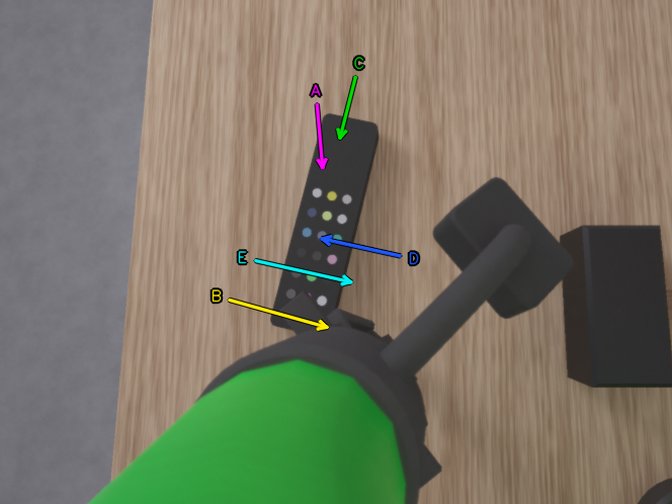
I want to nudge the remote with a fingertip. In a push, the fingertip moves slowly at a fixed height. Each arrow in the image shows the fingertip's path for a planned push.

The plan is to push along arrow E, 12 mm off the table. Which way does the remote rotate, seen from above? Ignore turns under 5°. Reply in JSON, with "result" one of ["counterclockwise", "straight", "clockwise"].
{"result": "counterclockwise"}
